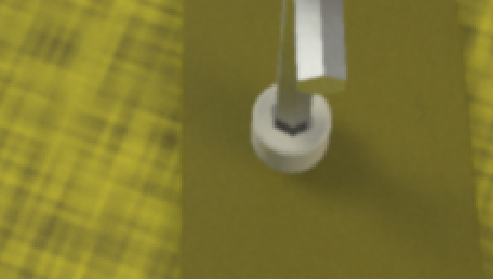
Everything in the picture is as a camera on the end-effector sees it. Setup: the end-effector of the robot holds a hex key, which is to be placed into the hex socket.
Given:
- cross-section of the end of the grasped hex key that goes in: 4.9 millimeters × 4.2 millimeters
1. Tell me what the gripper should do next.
It's lined up and straight, so slide it straight in.

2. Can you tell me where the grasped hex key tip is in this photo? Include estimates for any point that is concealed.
[292, 110]

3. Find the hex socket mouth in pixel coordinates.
[291, 116]

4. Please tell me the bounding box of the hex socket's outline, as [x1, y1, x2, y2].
[274, 99, 309, 134]

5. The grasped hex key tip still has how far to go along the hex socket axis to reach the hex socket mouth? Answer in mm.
2 mm

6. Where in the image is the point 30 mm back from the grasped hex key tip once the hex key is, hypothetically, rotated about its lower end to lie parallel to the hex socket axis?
[304, 5]

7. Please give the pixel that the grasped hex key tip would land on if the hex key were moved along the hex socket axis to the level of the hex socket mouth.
[291, 116]
